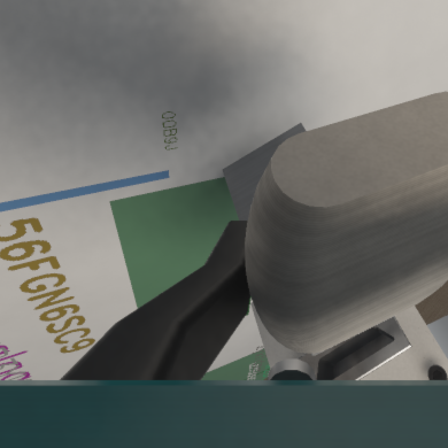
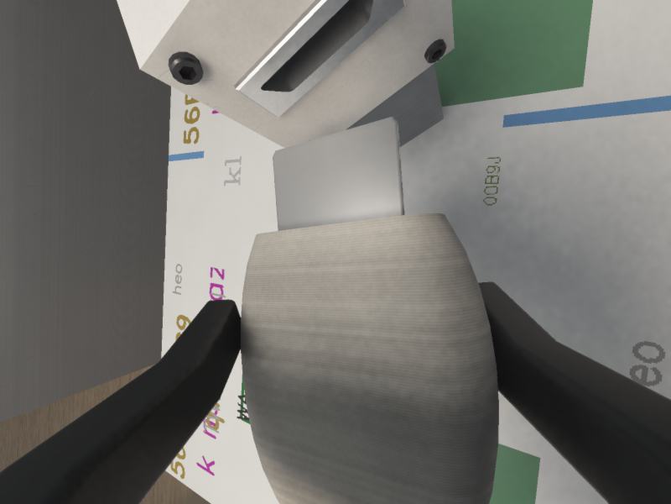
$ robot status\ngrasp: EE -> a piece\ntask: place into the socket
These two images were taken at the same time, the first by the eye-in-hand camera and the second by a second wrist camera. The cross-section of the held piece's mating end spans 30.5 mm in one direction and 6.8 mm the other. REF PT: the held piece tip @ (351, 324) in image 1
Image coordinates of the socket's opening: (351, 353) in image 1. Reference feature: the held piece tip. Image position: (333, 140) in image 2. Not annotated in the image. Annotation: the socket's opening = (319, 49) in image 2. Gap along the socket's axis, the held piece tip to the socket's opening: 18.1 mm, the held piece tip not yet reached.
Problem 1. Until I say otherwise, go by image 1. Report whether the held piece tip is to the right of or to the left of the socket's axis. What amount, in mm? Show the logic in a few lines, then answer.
Leading end at (351, 324), socket at (351, 353)
Gap along the axis ≈ 18.1 mm
Pushed straight in, it lands at (363, 333)
Its miss has a component of 13.6 px to the right
Scale that way ≈ 2.82 px/mm
Offset = 13.6 / 2.82 = 4.8 mm
Final answer: 4.8 mm right
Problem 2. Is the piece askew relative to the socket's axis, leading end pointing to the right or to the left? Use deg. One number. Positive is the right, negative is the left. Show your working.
Leading end at (351, 324)
50 mm back along its center line: (371, 240)
If it were straight, that would be at (298, 283)
The difference has a component of 71.7 px to the right
At about 4.36 px/mm, that's 71.7 / 4.36 = 16.4 mm
Its back end leans asin(16.4 / 50) = 19° that way, so its leading end points to the left
Final answer: -19
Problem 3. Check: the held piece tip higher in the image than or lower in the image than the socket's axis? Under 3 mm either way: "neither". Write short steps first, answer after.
Leading end at (351, 324), socket at (351, 353)
Gap along the axis ≈ 18.1 mm
Pushed straight in, it lands at (363, 333)
Its miss has a component of 18.9 px toward the top of the picture
Scale that way ≈ 3.42 px/mm
Offset = 18.9 / 3.42 = 5.5 mm
Final answer: higher
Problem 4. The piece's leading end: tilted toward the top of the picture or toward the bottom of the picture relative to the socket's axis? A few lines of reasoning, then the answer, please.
Leading end at (351, 324)
50 mm back along its center line: (371, 240)
If it were straight, that would be at (298, 283)
The difference has a component of 39.2 px toward the top of the picture
At about 4.67 px/mm, that's 39.2 / 4.67 = 8.4 mm
Its back end leans asin(8.4 / 50) = 10° that way, so its leading end points toward the bottom of the picture
Final answer: down
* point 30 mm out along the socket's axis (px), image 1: (327, 340)
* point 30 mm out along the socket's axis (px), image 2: (376, 164)
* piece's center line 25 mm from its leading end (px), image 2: (341, 249)
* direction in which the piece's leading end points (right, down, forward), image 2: [-0.07, -1.00, 0.00]
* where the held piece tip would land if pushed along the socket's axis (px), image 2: (304, 78)
